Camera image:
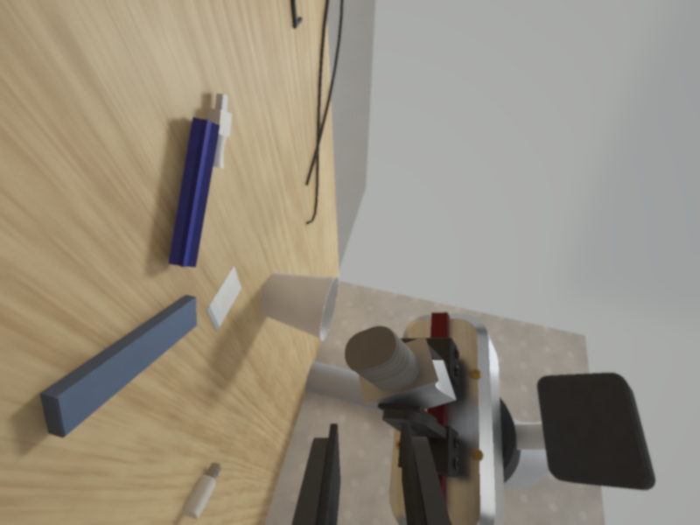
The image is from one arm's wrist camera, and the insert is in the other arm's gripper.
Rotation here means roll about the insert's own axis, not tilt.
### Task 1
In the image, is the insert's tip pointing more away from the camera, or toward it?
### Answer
Toward

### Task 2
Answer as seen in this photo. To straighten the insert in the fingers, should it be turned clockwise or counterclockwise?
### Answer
Clockwise
